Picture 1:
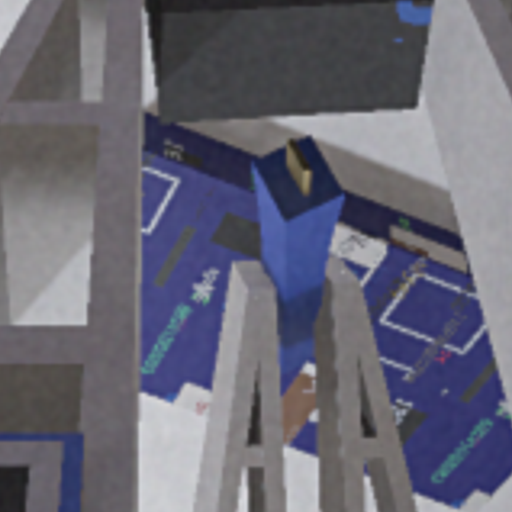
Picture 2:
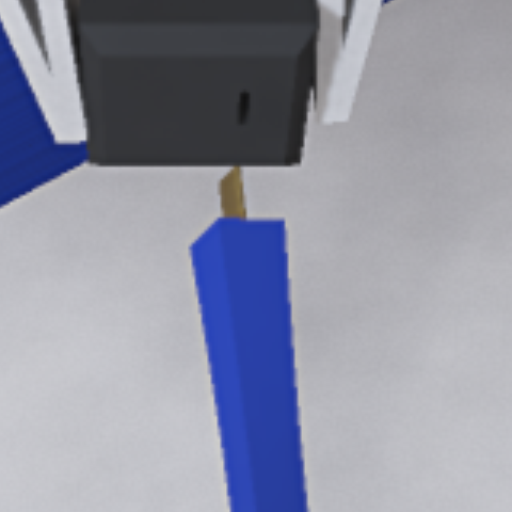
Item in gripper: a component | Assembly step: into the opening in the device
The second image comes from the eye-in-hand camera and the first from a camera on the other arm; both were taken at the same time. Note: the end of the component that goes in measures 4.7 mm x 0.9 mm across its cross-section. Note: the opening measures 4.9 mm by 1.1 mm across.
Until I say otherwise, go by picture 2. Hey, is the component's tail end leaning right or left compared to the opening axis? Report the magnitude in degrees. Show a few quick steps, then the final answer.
Tip at (229, 174)
30 mm back along its center line: (262, 454)
If it were straight, that would be at (234, 416)
The difference has a component of 27.3 px right
At about 10.03 px/mm, that's 27.3 / 10.03 = 2.7 mm
Its tail end leans asin(2.7 / 30) = 5° that way, so its tip points left
So: 5 deg right
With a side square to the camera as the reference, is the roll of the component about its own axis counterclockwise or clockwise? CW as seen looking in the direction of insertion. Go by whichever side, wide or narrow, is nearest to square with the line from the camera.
clockwise
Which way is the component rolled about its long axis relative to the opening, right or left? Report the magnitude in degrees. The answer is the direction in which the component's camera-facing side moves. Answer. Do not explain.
19 deg right
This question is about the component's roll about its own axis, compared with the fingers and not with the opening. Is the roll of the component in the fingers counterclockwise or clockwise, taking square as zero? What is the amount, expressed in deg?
20 deg clockwise
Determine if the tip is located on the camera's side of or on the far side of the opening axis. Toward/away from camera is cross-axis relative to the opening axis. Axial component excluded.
camera's side
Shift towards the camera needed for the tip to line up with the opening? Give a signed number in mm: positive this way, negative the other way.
-2.1
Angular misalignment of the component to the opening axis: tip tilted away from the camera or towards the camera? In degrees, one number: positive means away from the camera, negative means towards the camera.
-21
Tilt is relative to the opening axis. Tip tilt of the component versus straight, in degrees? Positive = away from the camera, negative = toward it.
-21°
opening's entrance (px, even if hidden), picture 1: (321, 64)
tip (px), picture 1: (299, 155)
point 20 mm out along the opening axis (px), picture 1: (306, 196)
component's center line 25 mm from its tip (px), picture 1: (295, 234)
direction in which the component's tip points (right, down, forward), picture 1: [-0.07, -0.53, -0.84]
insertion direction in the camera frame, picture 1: [0.01, -0.80, -0.59]
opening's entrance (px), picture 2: (243, 108)
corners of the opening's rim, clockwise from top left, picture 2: (239, 92), (250, 92), (247, 125), (237, 125)
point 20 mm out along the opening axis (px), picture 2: (247, 253)
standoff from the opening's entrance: 11.2 mm
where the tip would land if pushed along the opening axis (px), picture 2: (227, 95)
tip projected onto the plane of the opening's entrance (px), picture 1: (307, 78)
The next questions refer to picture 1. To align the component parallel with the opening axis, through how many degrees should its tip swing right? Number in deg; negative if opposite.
1
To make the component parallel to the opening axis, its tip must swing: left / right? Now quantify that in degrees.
1 deg right
